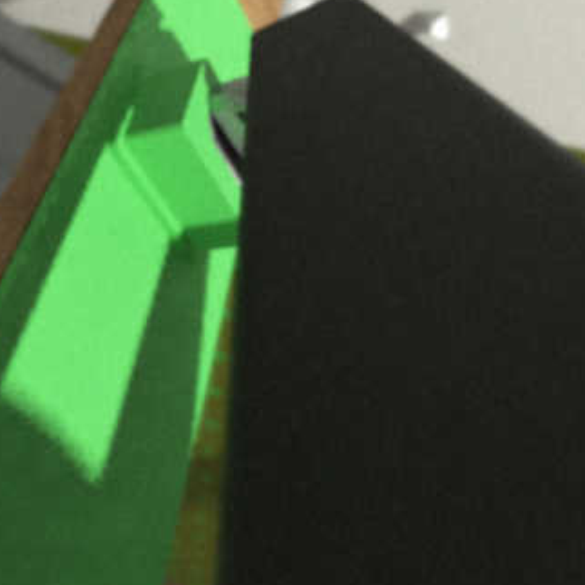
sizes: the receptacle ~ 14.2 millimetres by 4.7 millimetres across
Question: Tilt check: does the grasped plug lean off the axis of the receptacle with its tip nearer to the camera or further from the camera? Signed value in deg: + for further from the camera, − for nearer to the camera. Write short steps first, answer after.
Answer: Tip at (229, 128)
10 mm back along its center line: (288, 111)
If it were straight, that would be at (289, 114)
The difference has a component of 0.7 px nearer to the camera
At about 2.18 px/mm, that's 0.7 / 2.18 = 0.3 mm
Its back end leans asin(0.3 / 10) = 2° that way, so its tip points further from the camera
Answer: 2
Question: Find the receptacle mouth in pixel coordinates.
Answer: (231, 151)
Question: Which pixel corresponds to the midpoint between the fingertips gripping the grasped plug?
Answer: (334, 89)
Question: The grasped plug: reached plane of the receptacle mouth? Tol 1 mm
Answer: Yes
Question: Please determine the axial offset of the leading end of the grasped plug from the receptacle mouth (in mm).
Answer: 0.5 mm
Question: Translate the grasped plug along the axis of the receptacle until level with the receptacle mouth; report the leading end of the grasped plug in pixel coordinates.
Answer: (226, 128)
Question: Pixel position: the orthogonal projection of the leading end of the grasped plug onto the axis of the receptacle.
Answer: (234, 150)
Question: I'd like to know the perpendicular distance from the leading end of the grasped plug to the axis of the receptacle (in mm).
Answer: 3.6 mm
